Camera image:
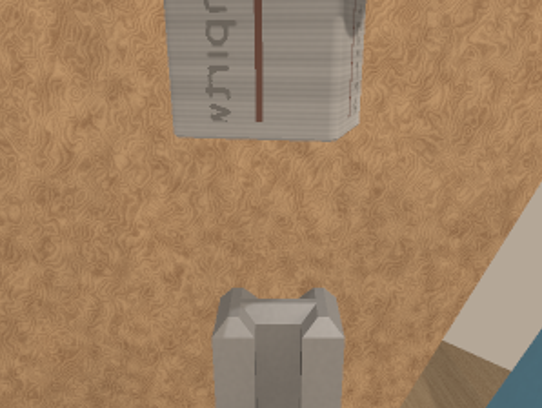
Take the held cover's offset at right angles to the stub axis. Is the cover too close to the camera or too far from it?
Too far
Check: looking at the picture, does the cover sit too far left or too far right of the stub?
Too far left
